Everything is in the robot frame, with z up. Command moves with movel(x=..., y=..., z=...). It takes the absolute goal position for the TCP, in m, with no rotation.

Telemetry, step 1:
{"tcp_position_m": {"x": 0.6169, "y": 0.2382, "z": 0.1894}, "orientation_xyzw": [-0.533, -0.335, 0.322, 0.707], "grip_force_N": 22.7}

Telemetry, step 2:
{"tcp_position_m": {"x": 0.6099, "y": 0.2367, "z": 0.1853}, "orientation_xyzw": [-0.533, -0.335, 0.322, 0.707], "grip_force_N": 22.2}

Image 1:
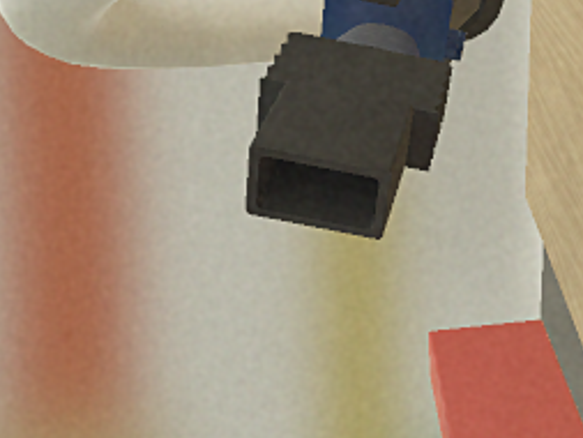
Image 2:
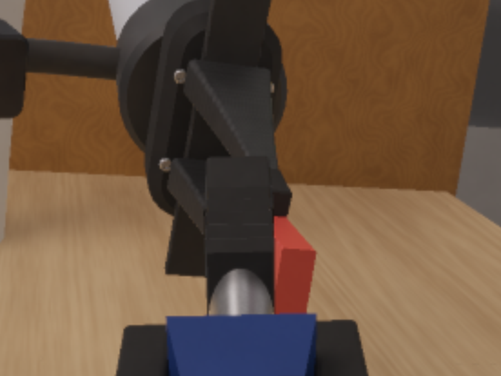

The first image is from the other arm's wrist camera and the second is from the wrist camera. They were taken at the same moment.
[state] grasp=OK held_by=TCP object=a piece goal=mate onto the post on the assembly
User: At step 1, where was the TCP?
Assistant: {"x": 0.6169, "y": 0.2382, "z": 0.1894}
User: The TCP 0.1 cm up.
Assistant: movel(x=0.6099, y=0.2367, z=0.1863)
